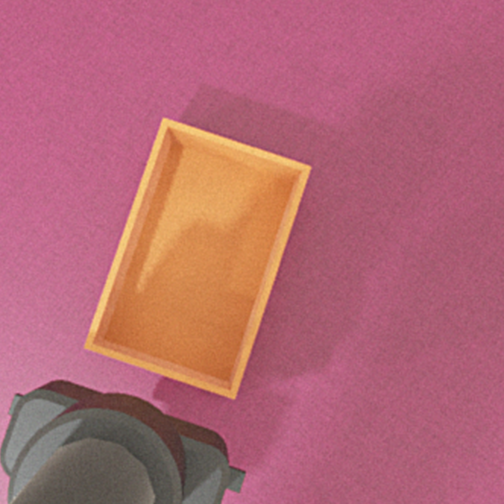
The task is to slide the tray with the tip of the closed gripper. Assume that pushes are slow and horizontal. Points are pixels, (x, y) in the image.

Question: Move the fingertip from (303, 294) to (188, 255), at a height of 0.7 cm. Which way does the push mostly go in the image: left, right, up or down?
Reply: left

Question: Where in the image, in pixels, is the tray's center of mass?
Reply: (199, 259)

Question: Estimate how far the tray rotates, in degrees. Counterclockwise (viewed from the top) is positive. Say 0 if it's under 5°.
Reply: 0
